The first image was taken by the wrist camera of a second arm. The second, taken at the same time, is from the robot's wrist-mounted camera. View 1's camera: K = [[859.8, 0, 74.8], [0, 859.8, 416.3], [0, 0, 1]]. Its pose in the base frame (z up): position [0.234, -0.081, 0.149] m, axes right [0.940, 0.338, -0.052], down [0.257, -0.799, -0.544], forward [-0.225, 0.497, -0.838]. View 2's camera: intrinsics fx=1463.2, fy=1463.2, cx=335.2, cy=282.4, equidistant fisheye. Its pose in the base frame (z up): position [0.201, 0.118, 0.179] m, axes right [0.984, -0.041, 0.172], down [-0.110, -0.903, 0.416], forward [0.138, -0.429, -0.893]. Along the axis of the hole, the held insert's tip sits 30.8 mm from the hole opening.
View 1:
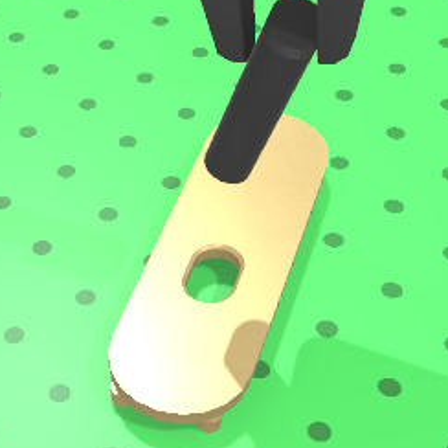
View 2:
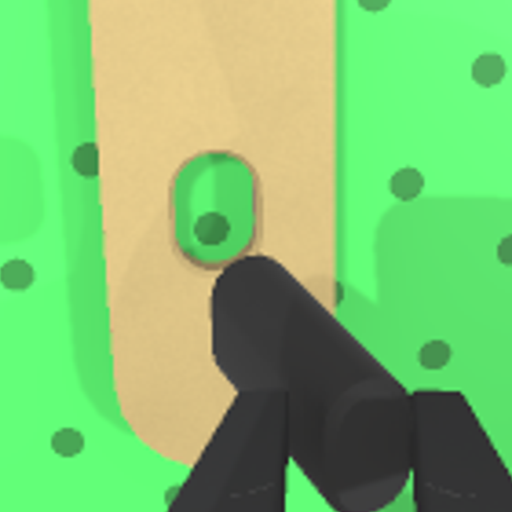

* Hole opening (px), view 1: (213, 272)
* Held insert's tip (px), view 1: (230, 158)
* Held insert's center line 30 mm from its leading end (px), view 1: (295, 25)
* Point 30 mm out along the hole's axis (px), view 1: (226, 163)
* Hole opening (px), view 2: (216, 215)
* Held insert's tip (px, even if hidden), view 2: (247, 314)
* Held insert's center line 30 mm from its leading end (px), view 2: (370, 451)
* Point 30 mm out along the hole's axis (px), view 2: (243, 318)
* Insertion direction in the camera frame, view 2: [-0.17, -0.42, 0.89]
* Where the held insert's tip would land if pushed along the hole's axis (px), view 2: (219, 208)
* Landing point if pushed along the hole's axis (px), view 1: (216, 270)

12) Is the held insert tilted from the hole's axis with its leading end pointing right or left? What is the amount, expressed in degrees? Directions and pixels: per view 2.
Left, 15 deg

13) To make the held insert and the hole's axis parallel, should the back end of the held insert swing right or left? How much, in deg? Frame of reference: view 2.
Left, 15 deg

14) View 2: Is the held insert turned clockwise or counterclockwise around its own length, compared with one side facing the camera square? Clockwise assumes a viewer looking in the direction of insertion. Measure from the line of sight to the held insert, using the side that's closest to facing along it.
Clockwise

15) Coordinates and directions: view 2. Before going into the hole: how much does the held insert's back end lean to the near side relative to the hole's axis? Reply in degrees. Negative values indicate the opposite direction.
-4
